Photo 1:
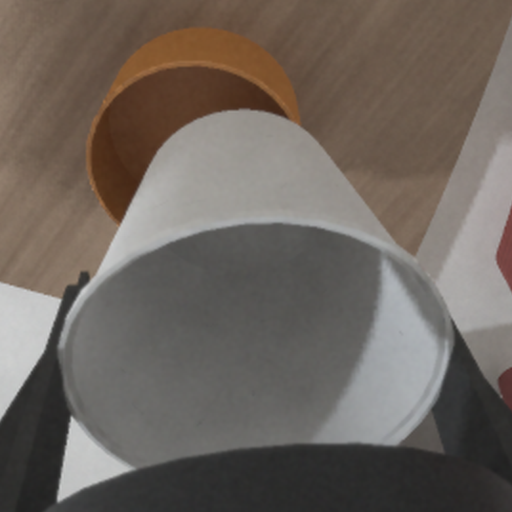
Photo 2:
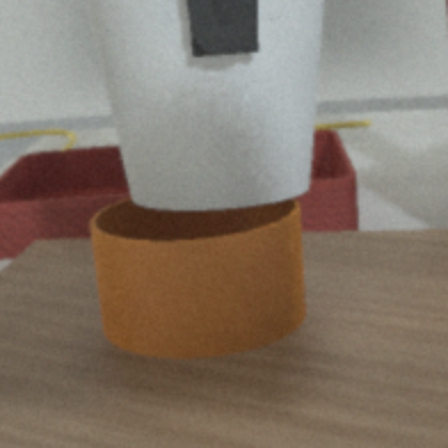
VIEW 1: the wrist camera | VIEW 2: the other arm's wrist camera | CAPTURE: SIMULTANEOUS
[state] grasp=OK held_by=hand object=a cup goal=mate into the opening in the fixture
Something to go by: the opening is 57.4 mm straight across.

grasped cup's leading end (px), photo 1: [240, 198]
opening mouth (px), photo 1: [195, 166]
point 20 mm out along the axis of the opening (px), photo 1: [189, 203]
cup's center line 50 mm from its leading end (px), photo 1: [252, 317]
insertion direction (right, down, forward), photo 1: [0.06, -0.36, 0.93]
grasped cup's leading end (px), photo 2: [220, 191]
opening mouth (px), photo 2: [194, 210]
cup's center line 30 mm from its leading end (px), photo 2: [213, 90]
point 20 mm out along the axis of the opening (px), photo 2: [188, 142]
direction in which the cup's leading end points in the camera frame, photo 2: [0.08, 0.97, 0.22]
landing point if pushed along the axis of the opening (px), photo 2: [221, 197]
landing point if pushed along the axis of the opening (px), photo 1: [240, 194]

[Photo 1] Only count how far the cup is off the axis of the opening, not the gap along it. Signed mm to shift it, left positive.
13 mm

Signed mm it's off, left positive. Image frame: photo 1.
-13 mm

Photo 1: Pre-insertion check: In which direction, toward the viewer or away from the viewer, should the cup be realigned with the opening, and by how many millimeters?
Toward the viewer, 8 mm

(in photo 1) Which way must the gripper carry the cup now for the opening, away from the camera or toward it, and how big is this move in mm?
Toward the camera, 8 mm.

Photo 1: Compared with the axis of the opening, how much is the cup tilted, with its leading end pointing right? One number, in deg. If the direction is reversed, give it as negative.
-4

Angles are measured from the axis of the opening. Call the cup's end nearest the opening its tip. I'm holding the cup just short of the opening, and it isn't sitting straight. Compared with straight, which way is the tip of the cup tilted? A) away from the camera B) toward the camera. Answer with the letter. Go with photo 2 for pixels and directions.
B

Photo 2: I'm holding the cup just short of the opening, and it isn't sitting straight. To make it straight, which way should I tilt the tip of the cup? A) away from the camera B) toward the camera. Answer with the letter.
A
